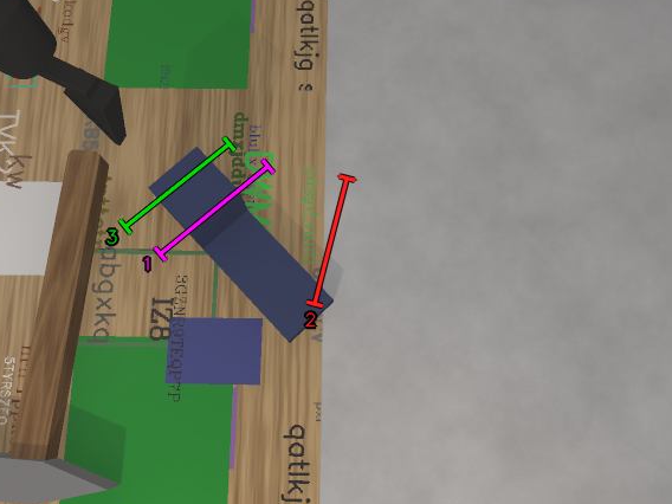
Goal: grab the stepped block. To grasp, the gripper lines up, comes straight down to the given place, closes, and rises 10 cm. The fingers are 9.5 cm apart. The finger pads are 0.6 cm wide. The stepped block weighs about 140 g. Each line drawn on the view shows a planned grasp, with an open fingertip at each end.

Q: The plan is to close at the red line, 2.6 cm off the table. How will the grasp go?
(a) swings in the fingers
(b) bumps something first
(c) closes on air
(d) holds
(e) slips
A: c
